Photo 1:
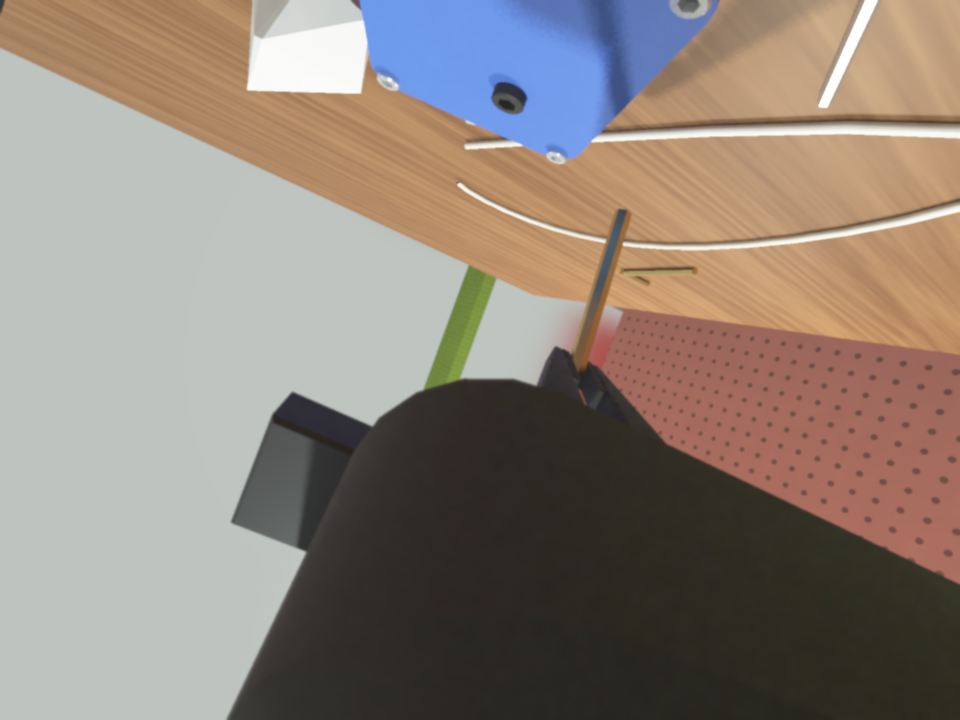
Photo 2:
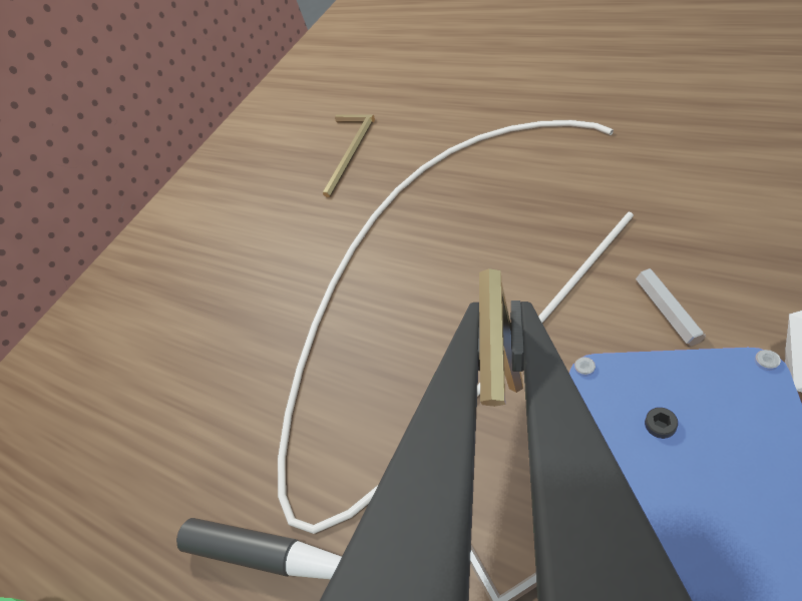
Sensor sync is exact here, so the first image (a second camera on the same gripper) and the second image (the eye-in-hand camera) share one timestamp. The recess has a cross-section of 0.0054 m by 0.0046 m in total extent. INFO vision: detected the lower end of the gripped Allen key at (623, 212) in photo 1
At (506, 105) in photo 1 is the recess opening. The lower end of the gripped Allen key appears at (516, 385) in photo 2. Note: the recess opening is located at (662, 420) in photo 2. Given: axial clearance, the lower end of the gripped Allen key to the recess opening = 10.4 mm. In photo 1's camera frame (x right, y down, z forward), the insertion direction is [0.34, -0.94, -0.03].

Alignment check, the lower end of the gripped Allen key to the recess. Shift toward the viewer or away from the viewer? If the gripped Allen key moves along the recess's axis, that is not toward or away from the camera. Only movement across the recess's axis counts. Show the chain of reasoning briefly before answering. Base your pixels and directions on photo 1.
Photo 1: tip at (623, 212), recess at (506, 105)
Photo 2: tip at (516, 385), recess at (662, 420)
Let g be the gap along the axis, d the offset away from photo 1's camera, and s the offset to the right in photo 1
s ≈ 40.9 mm
In photo 1 it looks 13.3 mm out along the axis: 0.9 g + 0.43 d - 0.07 s = 13.3
In photo 2 it looks -42.6 mm across the axis (right is positive): -0.56 d - 0.83 s = -42.6
Solving: g = 10.6 mm, d = 15.5 mm
Final answer: Toward
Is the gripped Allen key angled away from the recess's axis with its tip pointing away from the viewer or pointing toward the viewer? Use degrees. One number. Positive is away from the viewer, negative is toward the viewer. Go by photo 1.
10
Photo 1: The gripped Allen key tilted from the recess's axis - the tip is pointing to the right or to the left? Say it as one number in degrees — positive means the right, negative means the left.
-2
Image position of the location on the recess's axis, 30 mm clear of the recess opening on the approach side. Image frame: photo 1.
(467, 212)
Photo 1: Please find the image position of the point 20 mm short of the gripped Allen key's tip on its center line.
(604, 273)
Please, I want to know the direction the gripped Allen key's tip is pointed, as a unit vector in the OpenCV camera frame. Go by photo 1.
[0.31, -0.94, 0.15]
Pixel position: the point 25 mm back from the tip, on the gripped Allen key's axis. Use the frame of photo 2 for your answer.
(509, 359)
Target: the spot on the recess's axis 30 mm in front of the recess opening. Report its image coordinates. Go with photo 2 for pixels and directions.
(676, 373)
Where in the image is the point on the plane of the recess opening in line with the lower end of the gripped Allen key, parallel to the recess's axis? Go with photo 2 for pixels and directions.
(518, 399)
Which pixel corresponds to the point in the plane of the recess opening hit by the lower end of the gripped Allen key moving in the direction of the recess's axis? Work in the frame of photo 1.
(636, 178)
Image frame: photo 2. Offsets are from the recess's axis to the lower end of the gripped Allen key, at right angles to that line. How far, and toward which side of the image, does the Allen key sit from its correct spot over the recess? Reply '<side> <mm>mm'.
left 43.7mm
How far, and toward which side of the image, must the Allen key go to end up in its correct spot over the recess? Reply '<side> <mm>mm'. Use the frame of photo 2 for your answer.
right 43.7mm
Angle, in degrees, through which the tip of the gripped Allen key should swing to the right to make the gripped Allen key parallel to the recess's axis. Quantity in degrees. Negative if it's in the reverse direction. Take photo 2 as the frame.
1
